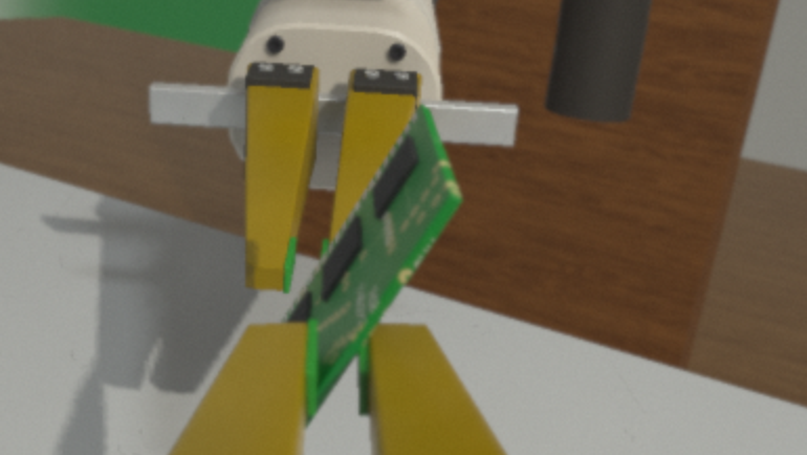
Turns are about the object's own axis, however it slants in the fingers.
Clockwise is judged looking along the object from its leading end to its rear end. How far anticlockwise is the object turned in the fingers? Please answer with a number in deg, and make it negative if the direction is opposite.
+31.3

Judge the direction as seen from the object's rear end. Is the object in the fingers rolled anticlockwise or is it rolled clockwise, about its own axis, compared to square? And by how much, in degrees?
Clockwise, 31.3°
